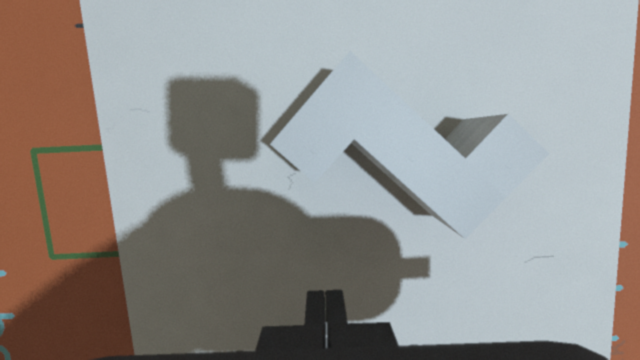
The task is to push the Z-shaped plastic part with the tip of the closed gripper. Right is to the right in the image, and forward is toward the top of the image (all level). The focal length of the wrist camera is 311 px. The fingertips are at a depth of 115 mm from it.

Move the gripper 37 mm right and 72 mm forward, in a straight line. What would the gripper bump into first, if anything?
The Z-shaped plastic part

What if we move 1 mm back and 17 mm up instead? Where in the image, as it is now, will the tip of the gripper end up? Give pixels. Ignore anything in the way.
(326, 336)
